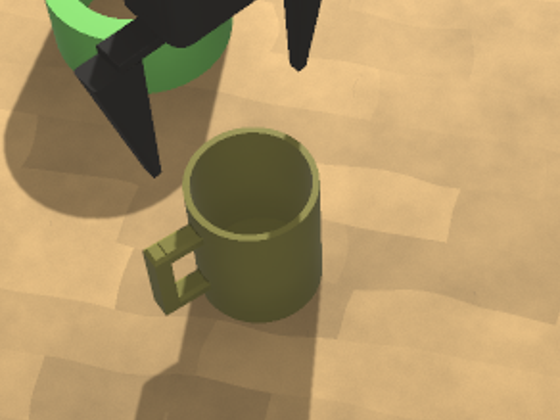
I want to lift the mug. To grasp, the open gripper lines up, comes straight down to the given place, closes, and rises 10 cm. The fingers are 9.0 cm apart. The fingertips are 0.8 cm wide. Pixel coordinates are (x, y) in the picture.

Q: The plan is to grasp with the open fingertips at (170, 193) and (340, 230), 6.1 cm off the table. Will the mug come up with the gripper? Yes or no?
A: Yes
